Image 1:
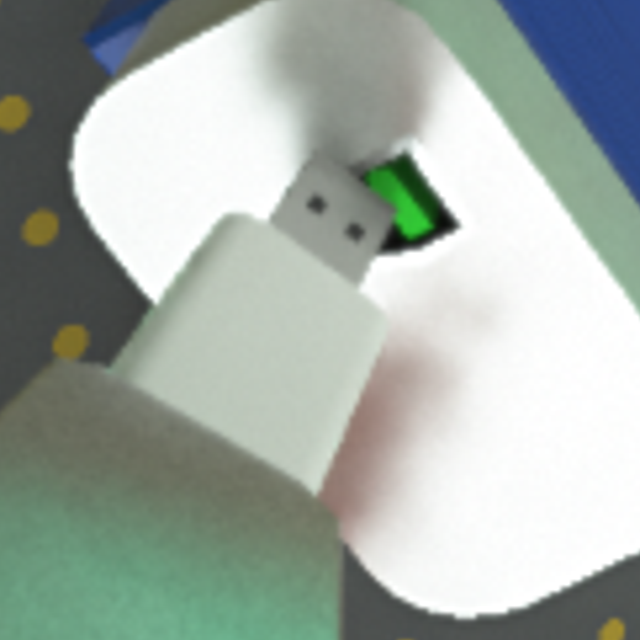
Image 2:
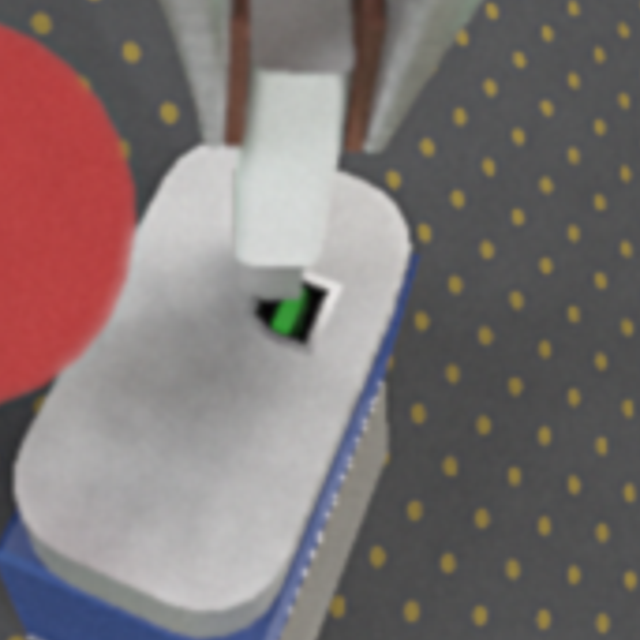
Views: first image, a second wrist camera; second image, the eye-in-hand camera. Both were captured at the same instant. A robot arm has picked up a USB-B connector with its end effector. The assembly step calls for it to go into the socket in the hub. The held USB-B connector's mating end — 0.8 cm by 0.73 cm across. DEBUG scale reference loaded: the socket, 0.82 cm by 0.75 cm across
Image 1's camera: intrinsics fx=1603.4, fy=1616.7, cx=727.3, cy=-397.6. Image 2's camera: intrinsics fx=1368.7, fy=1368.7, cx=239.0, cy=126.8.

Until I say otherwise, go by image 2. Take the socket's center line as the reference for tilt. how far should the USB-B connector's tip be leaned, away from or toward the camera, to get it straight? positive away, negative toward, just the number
+7°
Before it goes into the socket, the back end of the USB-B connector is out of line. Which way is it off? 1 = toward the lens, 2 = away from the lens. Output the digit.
2
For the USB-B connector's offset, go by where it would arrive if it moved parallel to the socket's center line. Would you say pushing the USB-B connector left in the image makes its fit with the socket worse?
Yes
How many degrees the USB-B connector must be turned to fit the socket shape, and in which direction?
23° clockwise
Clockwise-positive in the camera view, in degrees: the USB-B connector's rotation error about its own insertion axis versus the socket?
-23°
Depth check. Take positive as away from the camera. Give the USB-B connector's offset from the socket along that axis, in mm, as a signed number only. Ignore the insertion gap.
+4
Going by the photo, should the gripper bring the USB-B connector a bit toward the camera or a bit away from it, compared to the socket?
A bit toward the camera, 4 mm.
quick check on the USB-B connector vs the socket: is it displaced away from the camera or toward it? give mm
away from the camera, 4 mm
